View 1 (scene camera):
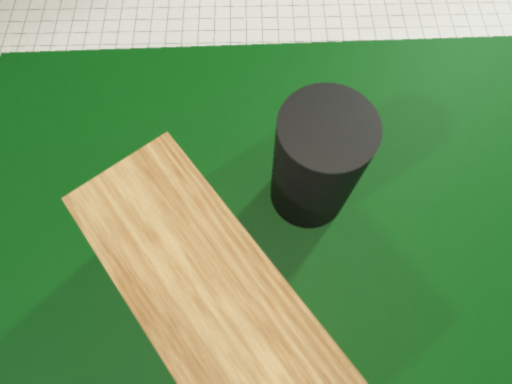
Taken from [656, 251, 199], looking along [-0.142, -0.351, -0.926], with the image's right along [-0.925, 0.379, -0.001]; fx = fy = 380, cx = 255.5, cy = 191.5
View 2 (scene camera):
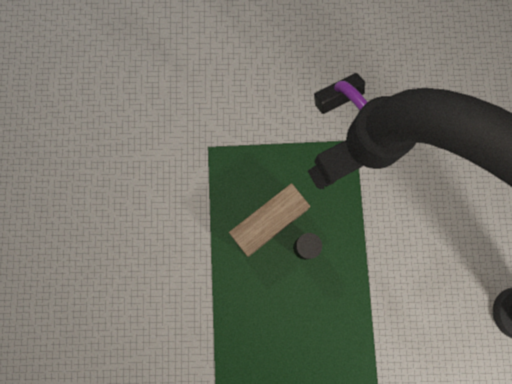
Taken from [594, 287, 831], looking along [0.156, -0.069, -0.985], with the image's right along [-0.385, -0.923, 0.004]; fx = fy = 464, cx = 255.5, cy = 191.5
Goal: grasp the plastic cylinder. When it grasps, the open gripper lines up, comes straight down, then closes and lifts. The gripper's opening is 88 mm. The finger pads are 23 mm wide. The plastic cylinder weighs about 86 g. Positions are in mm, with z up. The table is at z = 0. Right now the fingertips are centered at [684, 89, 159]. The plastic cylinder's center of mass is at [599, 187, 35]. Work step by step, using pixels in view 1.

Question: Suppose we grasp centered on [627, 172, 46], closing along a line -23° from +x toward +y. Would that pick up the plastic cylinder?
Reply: Open fingertips: [151, 146] and [345, 149]
Their height above the table: 46 mm
Way in: a finger hits the plastic cylinder at [359, 97].
Answer: No.
